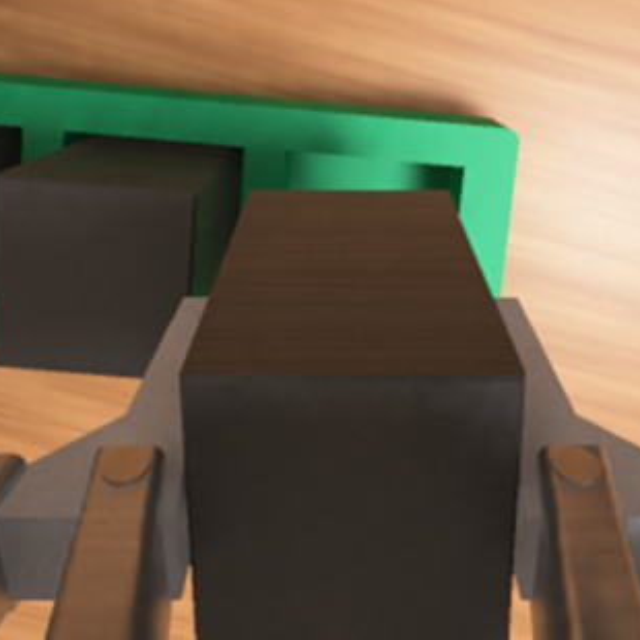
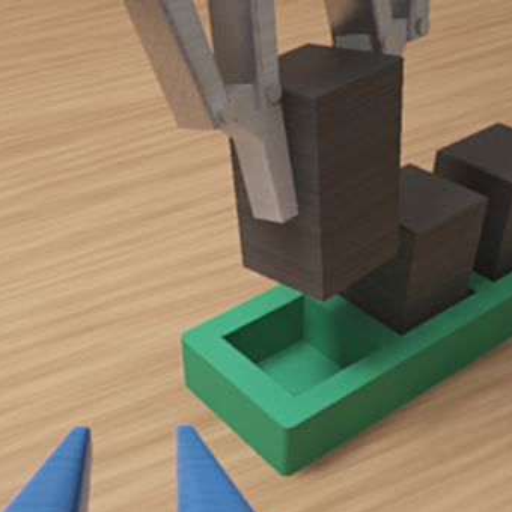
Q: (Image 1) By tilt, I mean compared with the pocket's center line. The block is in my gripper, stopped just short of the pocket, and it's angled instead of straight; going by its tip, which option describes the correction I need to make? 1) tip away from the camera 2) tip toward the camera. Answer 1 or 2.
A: 1

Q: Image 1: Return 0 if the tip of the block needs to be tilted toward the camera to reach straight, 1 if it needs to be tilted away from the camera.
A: 1

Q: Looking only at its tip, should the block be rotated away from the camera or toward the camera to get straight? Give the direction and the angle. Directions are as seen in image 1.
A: Away from the camera, 6°

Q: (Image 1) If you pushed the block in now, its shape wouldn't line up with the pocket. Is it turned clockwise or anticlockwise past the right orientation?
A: It's turned anticlockwise past it.

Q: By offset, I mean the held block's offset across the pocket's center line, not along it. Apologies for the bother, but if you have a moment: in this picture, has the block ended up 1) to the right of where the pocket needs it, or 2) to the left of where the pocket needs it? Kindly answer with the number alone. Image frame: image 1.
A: 2

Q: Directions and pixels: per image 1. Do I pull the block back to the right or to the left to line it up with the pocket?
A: right

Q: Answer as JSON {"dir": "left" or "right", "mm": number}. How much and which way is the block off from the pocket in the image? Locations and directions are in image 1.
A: {"dir": "left", "mm": 4}

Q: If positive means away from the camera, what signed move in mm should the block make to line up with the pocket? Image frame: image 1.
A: +3 mm

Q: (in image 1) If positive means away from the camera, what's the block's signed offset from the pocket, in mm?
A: -3 mm

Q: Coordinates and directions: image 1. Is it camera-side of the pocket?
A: Yes.
